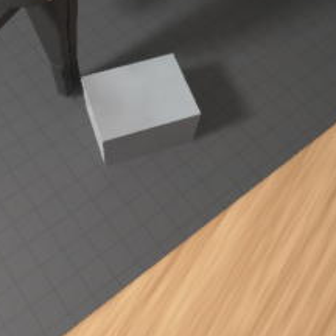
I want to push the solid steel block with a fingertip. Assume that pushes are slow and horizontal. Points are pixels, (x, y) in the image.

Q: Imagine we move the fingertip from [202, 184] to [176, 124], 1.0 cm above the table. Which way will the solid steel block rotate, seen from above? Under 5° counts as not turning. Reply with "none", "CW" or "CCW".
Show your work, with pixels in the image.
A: In the image, it goes mostly up.
The center of mass is at [138, 110]. Projected to the push's height, it's at [138, 118].
The push's line passes right of the center of mass.
Pushing up, right of the center of mass, turns it counterclockwise.
Answer: CCW
